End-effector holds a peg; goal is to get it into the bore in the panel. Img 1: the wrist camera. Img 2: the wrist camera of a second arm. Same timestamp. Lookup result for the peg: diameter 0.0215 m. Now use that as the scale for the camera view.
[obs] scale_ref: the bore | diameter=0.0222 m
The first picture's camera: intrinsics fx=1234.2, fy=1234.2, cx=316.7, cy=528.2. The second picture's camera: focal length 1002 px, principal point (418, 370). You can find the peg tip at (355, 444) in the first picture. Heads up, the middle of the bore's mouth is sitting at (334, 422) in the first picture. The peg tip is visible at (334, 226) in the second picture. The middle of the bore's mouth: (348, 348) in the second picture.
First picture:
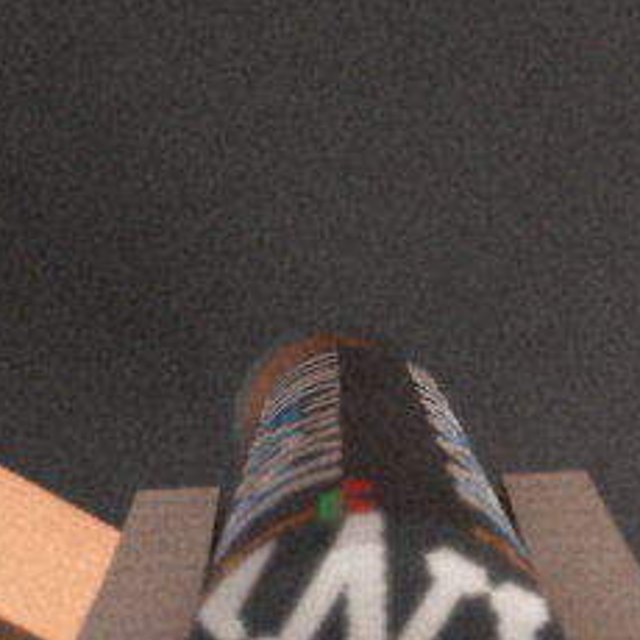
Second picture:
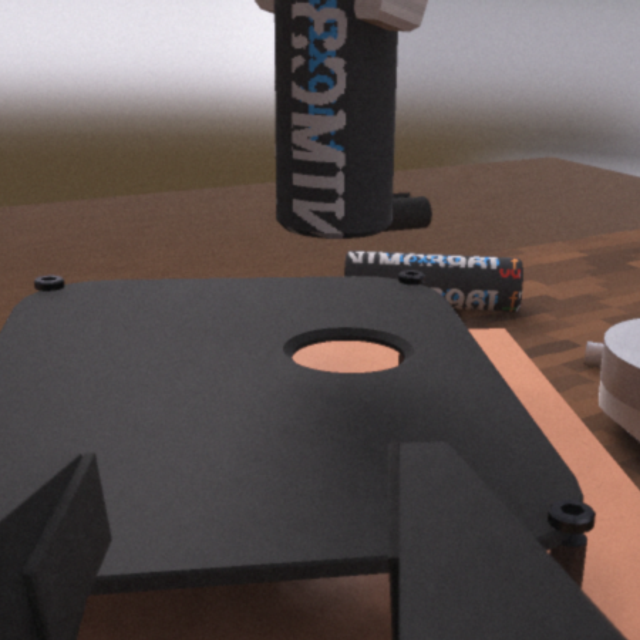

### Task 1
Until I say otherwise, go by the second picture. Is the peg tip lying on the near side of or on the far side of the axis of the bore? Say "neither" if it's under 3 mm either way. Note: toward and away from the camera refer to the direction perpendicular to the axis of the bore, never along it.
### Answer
neither

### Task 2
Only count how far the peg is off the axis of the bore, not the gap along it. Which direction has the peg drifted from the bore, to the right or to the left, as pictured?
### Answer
It has drifted to the left.

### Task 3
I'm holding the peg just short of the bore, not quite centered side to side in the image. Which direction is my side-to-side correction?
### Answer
Rightward.
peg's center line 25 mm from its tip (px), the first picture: (359, 502)
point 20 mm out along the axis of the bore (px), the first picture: (334, 456)
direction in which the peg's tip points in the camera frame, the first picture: [0.01, -0.27, 0.96]
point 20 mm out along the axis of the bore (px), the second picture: (350, 249)
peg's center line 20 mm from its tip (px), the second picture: (335, 117)
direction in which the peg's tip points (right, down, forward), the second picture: [-0.04, 0.93, 0.36]
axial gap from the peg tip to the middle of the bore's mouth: 24.1 mm
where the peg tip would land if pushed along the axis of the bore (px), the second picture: (332, 347)
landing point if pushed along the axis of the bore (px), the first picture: (351, 405)

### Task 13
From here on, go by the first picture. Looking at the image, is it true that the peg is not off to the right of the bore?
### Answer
No

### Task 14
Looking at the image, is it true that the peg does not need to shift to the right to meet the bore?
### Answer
Yes

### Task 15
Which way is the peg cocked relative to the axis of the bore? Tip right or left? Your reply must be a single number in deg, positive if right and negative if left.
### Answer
0.0
